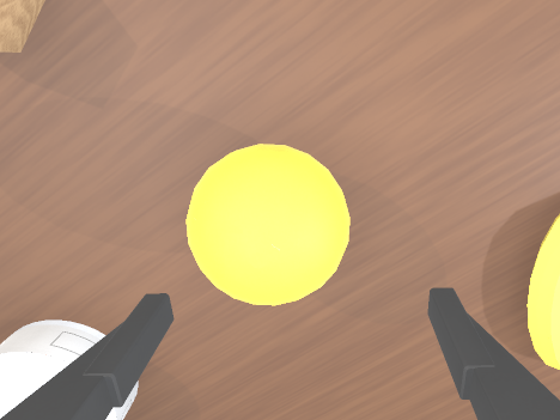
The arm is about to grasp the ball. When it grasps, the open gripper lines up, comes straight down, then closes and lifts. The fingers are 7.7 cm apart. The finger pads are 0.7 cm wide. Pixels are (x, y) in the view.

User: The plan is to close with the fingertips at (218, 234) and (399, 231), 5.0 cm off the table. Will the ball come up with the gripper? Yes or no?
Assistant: No
